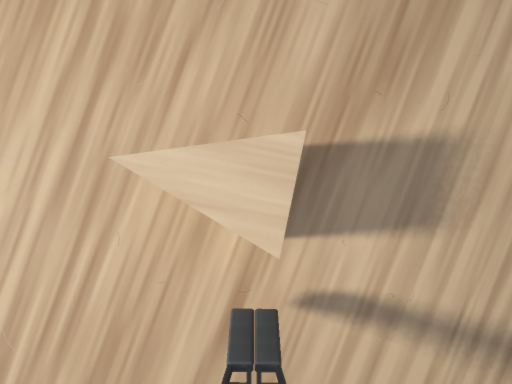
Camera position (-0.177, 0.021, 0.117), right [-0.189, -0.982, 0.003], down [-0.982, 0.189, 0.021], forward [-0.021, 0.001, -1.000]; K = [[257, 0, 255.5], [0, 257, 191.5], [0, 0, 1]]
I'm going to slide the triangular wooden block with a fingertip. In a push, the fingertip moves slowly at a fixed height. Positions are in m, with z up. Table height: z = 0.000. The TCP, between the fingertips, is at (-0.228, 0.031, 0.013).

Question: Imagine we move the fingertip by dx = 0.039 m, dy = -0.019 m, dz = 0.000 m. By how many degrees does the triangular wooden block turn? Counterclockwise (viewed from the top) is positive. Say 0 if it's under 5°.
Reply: 21

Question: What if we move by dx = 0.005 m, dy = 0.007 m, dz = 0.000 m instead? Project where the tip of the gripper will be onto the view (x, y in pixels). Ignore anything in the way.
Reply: (234, 305)
